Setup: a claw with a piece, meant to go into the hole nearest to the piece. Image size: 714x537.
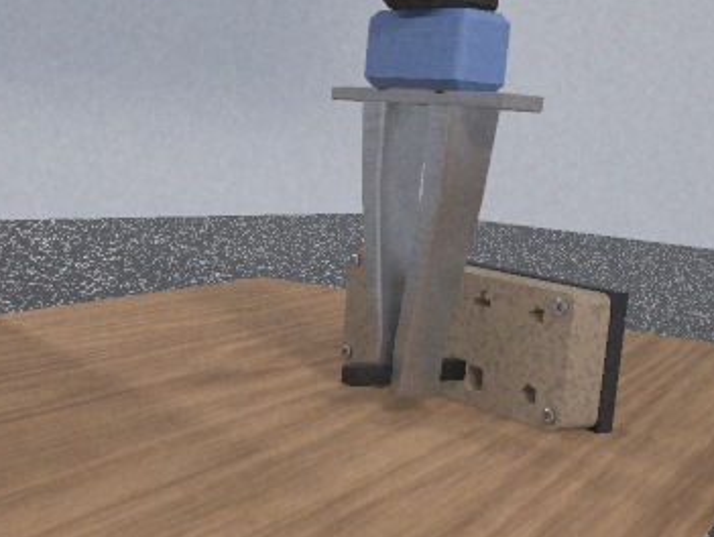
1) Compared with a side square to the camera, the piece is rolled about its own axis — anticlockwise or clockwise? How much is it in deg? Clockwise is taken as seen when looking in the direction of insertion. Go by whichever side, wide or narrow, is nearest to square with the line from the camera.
Hard to tell from this view: somewhere between 43.0° clockwise and 8.0° clockwise. A closer look or another angle would help.

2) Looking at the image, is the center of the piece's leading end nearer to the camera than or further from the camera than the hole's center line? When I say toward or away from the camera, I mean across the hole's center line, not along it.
Further

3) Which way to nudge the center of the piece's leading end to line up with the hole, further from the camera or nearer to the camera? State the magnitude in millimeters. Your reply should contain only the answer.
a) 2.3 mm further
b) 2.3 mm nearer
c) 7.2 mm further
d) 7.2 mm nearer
d

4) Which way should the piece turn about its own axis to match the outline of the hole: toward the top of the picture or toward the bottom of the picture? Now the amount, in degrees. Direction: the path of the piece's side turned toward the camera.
Can't tell exactly from this view: somewhere between 7.0° up and 28.0° down. I'd look again from closer, or from another side.

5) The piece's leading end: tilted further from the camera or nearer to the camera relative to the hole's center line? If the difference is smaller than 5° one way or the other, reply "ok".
ok

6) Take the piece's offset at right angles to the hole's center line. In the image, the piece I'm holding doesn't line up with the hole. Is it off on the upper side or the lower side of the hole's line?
upper

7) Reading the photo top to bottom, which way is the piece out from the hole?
Toward the top

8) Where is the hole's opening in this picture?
(473, 377)

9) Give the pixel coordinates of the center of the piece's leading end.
(459, 368)

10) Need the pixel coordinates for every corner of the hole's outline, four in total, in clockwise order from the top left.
(467, 364), (482, 369), (480, 391), (465, 386)

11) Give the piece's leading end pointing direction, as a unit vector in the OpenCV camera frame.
[0.82, -0.02, 0.58]

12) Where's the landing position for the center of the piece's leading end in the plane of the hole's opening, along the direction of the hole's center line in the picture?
(461, 368)

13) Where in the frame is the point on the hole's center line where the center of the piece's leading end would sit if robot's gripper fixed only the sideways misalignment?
(471, 378)

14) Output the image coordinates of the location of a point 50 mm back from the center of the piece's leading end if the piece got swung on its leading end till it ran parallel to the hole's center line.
(367, 372)
